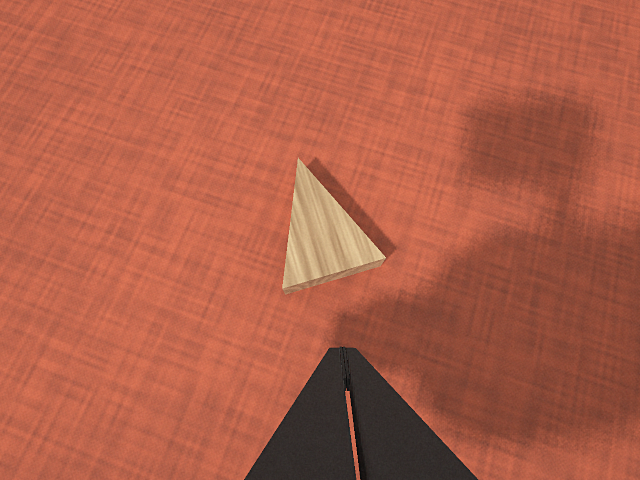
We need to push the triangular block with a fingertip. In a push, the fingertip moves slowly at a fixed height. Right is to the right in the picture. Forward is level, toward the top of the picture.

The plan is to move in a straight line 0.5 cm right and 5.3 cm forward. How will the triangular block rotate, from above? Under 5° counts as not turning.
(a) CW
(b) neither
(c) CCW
c
